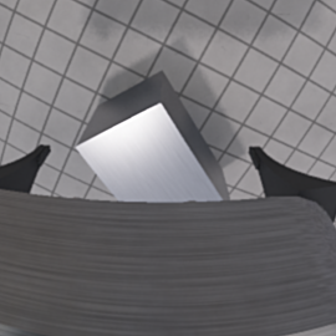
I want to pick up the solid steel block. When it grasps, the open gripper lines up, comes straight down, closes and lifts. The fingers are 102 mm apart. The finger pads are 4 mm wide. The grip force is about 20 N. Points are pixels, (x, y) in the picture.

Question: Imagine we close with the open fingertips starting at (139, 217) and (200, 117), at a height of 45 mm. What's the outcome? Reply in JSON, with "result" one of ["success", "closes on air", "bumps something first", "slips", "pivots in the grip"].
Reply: {"result": "slips"}
